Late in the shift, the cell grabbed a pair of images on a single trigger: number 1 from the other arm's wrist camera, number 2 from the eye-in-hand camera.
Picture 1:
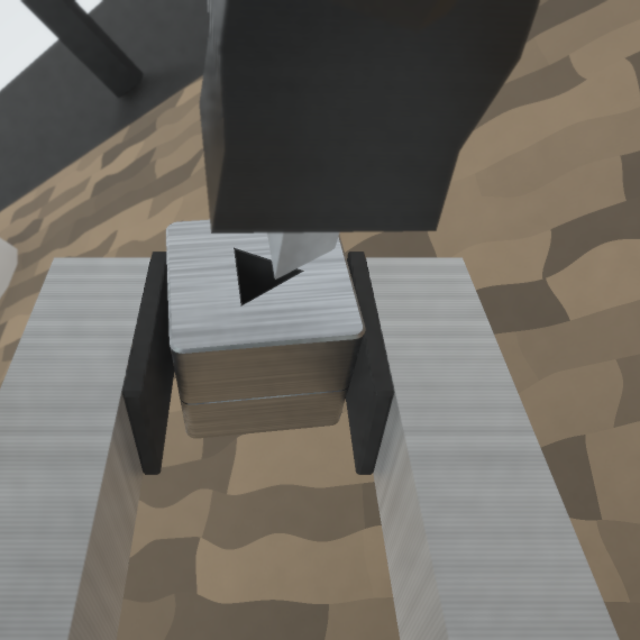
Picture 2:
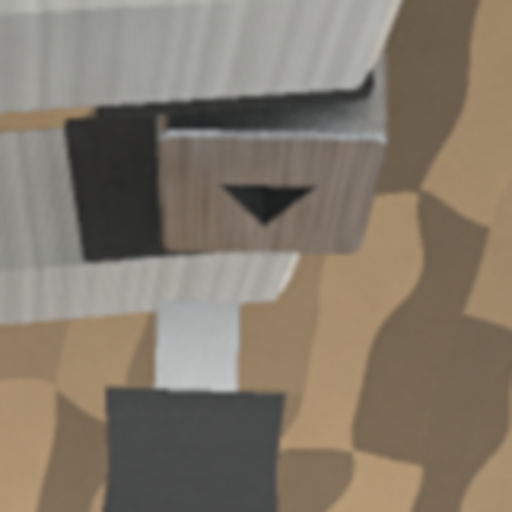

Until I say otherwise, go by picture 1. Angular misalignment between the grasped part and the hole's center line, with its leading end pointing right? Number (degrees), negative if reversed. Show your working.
Leading end at (291, 251)
20 mm back along its center line: (327, 79)
If it were straight, that would be at (307, 77)
The difference has a component of 19.8 px right
At about 12.42 px/mm, that's 19.8 / 12.42 = 1.6 mm
Its rear end leans asin(1.6 / 20) = 5° that way, so its leading end points left
=> -5
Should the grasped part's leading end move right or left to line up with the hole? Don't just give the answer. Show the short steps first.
Leading end at (291, 251), hole at (259, 274)
Gap along the axis ≈ 11.3 mm
Pushed straight in, it lands at (285, 314)
Its miss has a component of 28.0 px right
Scale that way ≈ 7.81 px/mm
Offset = 28.0 / 7.81 = 3.6 mm
=> left
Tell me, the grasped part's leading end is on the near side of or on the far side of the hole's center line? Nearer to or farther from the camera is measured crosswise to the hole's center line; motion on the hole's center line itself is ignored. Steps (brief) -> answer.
Picture 1: leading end at (291, 251), hole at (259, 274)
Picture 2: leading end at (198, 309), hole at (266, 200)
Let g be the gap along the axis, d the offset away from picture 1's camera, and s the offset to the right in picture 1
s ≈ 3.6 mm
In picture 1 it looks 2.6 mm out along the axis: 0.67 g + 0.75 d - 0.03 s = 2.6
In picture 2 it looks -7.0 mm across the axis (right is positive): 0.97 d - 0.23 s = -7.0
Solving: g = 11.2 mm, d = -6.4 mm
=> near side
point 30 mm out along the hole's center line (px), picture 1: (266, 48)
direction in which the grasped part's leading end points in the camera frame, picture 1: [-0.10, 0.57, 0.82]
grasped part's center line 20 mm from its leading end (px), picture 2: (191, 495)
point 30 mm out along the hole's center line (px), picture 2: (264, 473)
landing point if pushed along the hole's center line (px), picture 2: (200, 210)
